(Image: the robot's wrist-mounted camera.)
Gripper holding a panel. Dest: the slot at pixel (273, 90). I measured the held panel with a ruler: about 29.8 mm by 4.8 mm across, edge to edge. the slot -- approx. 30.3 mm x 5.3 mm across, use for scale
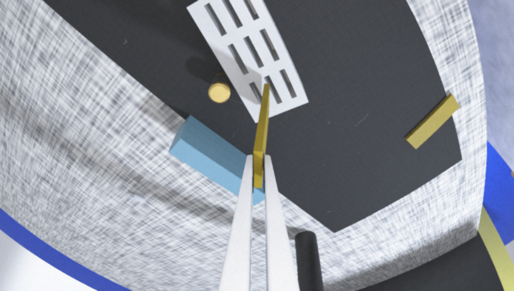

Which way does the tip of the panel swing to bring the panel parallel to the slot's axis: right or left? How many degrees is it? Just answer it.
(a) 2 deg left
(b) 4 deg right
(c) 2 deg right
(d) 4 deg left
d
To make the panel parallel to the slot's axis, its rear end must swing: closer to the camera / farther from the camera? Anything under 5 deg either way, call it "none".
none
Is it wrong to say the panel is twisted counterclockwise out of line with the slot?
Yes
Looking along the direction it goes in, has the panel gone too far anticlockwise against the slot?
No
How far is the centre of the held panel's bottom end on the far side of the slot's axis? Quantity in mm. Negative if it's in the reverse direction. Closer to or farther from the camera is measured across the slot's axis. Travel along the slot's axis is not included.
4
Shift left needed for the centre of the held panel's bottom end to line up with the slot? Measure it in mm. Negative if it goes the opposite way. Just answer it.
-6
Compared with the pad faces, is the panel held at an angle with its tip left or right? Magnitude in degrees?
right, 5 deg
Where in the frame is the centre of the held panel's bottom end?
(266, 98)
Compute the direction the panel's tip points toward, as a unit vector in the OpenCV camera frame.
[0.08, -0.63, 0.77]
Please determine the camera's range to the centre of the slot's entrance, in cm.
22.6 cm
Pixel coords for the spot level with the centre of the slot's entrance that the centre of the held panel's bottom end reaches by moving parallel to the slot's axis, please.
(266, 95)
